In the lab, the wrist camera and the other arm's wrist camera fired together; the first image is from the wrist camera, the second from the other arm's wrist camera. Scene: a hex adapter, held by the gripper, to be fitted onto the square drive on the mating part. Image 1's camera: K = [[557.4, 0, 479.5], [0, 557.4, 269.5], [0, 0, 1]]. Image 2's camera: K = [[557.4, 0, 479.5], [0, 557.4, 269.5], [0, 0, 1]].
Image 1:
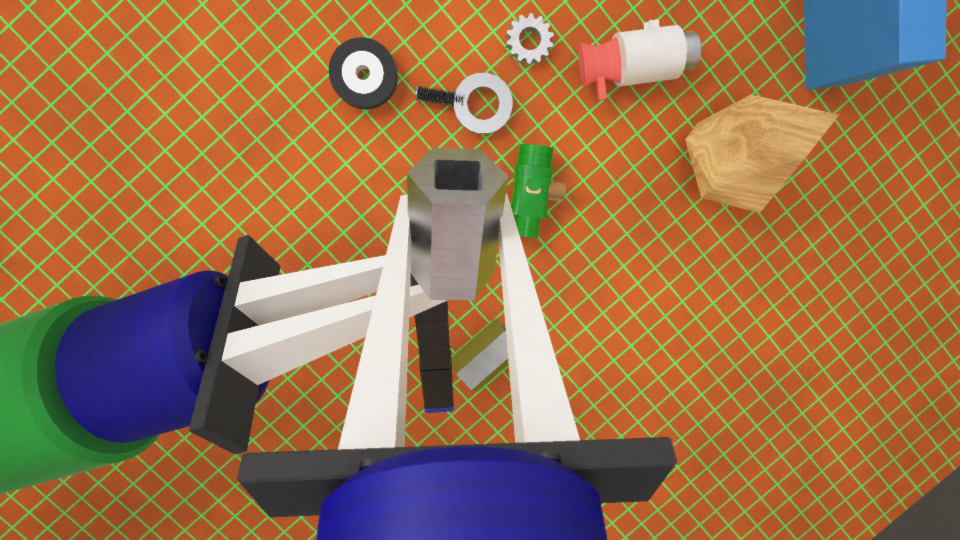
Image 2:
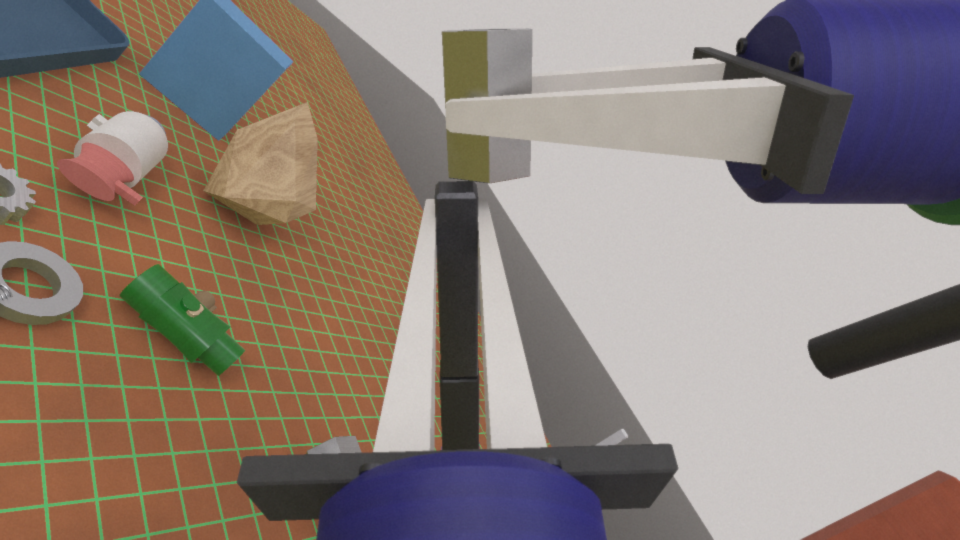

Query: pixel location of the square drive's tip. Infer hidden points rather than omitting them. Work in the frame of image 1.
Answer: [426, 254]
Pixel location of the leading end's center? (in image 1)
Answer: [451, 271]
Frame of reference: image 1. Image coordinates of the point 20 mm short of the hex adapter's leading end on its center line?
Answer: [454, 227]
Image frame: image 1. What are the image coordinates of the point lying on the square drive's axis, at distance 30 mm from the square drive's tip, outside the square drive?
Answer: [421, 187]
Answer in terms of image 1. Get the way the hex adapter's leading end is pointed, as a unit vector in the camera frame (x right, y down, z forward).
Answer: [-0.08, 0.67, 0.74]
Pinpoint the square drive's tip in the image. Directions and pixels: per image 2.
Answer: [456, 186]
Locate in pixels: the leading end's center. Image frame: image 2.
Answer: [489, 171]
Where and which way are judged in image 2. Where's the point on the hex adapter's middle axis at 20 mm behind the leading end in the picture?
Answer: [488, 104]
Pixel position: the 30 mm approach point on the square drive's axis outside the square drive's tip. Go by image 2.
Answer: [454, 82]
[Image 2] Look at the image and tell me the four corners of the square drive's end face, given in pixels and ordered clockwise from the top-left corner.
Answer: [438, 181], [473, 180], [474, 192], [438, 193]
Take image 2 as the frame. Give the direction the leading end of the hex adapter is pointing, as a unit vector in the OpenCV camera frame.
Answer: [0.02, 0.91, 0.41]
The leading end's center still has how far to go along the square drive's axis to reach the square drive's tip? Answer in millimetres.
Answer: 2 mm
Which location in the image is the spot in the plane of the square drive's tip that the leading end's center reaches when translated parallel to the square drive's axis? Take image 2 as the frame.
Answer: [489, 177]
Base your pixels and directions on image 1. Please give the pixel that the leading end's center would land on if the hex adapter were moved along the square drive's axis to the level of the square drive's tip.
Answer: [451, 275]
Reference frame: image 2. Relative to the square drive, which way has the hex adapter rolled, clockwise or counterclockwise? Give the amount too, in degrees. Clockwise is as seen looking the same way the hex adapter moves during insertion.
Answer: 3 deg clockwise
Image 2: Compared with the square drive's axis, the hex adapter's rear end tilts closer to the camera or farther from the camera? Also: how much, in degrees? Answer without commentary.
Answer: 4 deg farther
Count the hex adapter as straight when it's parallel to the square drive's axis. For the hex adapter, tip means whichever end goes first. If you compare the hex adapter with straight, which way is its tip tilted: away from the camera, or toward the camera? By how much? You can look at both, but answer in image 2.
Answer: Toward the camera, 4 degrees
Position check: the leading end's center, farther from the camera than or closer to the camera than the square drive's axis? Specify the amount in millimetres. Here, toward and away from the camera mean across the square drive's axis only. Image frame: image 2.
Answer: 8 mm farther
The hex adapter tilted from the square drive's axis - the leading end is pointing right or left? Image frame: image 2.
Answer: right
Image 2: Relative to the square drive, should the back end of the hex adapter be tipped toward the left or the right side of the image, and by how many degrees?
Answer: Toward the right side, 2 degrees
